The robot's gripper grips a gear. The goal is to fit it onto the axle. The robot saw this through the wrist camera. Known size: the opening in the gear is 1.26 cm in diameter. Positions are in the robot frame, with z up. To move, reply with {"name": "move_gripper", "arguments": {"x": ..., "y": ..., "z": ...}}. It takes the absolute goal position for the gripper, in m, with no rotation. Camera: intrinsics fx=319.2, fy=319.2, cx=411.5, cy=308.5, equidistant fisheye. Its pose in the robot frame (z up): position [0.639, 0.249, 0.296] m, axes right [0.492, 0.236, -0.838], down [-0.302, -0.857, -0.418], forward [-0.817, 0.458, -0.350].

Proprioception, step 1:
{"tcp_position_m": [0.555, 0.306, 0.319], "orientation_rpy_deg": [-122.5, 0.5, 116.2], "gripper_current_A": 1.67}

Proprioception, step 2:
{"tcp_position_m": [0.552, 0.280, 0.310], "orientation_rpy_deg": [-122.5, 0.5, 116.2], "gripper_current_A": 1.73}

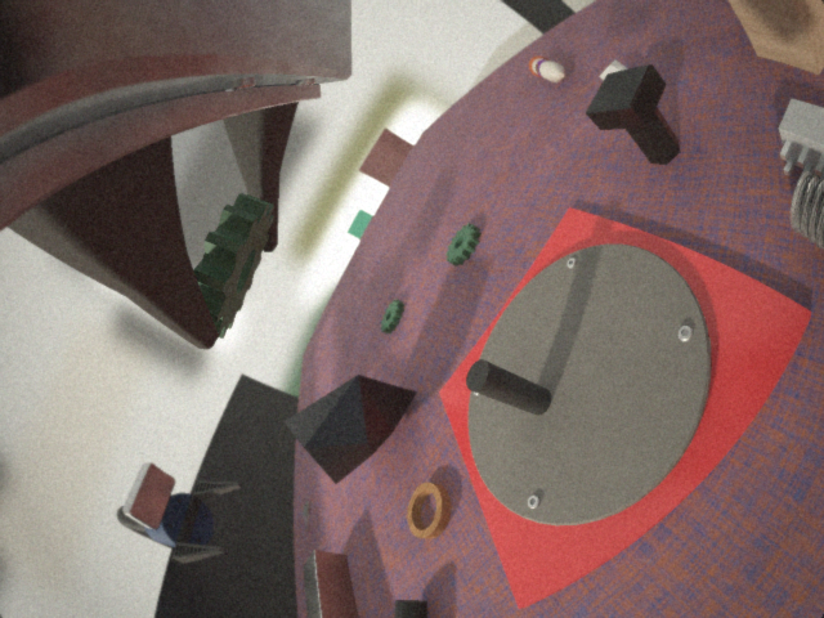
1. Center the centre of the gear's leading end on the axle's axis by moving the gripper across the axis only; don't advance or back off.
{"name": "move_gripper", "arguments": {"x": 0.550, "y": 0.281, "z": 0.310}}
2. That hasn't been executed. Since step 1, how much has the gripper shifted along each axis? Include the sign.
[-0.003, -0.026, -0.009]
